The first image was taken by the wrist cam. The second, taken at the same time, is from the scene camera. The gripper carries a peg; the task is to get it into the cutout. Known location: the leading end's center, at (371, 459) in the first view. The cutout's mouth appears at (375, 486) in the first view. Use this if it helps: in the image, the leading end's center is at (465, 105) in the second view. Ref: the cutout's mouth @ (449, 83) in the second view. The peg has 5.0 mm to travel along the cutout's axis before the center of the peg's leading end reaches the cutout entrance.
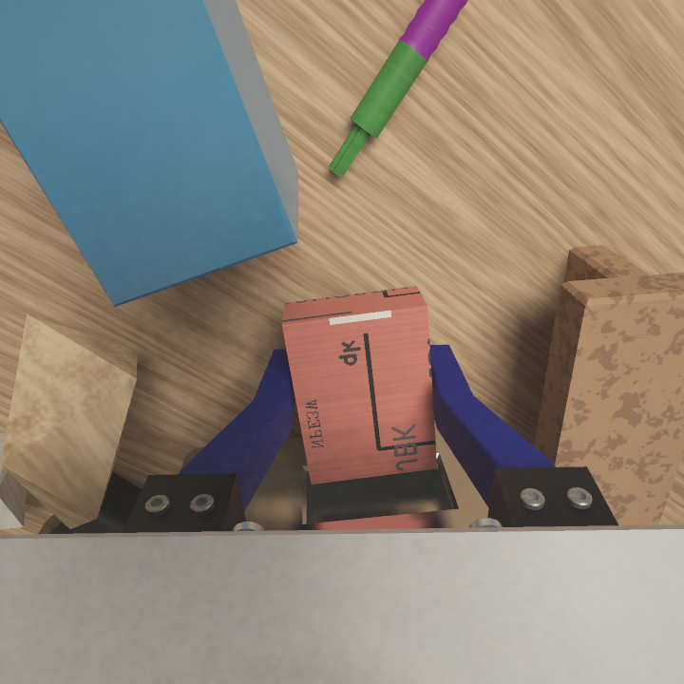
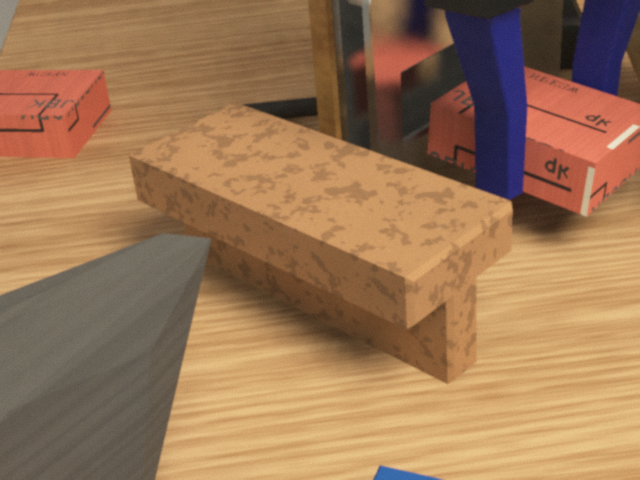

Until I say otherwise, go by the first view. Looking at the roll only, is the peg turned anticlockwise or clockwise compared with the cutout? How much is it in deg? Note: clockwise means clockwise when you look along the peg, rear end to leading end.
clockwise, 1 degree
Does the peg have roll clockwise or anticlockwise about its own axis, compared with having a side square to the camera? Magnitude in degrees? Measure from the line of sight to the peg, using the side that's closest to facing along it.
anticlockwise, 1 degree
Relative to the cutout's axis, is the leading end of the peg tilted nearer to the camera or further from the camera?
nearer
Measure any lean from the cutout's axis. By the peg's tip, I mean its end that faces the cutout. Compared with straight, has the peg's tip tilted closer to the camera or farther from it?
Closer to the camera.
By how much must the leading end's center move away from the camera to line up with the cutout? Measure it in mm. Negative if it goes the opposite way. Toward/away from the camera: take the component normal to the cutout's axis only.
-6
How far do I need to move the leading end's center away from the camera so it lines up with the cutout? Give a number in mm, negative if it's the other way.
-6
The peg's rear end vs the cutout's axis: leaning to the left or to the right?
left
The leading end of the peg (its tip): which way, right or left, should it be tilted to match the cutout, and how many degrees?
Left, 4°
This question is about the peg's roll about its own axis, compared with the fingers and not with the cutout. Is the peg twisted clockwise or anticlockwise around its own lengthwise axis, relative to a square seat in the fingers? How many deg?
anticlockwise, 4 degrees
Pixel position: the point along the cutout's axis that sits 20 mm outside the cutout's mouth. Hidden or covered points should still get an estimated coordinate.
(373, 430)
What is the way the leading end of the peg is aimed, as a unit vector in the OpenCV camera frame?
[0.12, 0.91, 0.41]
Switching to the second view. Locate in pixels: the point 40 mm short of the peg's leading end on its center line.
(595, 152)
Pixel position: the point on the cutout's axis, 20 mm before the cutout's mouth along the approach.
(510, 100)
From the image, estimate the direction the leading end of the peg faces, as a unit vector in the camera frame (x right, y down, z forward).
[-0.77, -0.37, 0.52]
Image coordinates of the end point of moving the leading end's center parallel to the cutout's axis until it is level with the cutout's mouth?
(450, 101)
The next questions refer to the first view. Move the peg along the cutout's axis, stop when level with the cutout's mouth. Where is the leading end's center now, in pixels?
(372, 472)
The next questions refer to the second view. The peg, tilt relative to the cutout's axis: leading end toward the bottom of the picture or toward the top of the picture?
up
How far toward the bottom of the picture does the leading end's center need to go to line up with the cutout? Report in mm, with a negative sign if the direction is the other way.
-5
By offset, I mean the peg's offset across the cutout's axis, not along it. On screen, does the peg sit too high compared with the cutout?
No
